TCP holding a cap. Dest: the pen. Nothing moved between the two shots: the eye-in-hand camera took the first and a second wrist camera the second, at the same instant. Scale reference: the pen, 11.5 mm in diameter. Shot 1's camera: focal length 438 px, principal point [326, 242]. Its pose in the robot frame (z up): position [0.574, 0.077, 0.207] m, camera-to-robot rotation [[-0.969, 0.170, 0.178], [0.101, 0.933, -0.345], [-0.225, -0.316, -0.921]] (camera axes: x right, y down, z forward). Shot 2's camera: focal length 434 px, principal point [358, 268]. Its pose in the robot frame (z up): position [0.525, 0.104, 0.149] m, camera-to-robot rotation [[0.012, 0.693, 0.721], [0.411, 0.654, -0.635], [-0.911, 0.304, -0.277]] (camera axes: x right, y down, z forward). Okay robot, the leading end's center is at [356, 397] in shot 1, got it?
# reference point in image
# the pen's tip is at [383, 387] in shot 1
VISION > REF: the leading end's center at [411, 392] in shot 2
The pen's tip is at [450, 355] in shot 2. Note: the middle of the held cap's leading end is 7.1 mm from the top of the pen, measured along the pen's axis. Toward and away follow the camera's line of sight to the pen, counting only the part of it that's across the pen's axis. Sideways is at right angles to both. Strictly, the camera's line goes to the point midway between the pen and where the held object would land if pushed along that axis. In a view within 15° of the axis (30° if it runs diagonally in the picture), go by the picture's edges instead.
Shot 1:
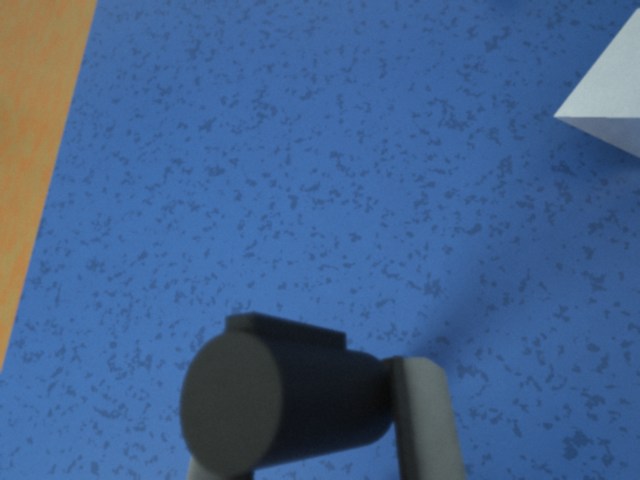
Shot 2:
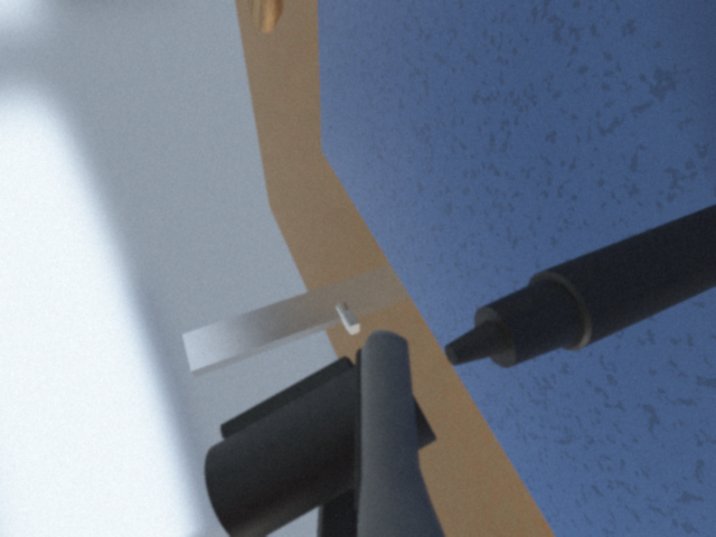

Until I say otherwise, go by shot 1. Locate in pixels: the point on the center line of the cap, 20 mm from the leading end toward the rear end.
[286, 398]
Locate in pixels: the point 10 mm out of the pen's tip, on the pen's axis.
[377, 387]
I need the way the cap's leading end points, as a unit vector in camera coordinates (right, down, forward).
[0.52, 0.28, 0.81]
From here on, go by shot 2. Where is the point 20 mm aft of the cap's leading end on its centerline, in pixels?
[298, 456]
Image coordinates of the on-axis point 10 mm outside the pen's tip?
[392, 379]
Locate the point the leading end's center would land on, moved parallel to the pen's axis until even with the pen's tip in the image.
[450, 375]
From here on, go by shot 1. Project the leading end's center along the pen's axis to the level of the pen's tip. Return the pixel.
[362, 396]
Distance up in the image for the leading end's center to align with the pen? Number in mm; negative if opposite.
2
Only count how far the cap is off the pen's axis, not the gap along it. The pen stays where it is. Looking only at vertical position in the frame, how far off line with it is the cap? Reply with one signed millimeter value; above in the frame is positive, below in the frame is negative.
-2 mm
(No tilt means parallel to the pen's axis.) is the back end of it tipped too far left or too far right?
left
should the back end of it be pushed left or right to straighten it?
right
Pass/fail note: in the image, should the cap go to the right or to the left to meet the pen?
To the right
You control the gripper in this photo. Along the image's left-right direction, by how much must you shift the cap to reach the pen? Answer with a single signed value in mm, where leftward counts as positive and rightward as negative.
-4 mm
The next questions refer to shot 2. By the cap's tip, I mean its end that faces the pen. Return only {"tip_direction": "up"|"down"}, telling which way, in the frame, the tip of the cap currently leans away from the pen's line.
{"tip_direction": "up"}
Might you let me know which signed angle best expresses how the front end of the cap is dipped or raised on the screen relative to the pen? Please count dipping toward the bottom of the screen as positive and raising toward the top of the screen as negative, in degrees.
-5.8°
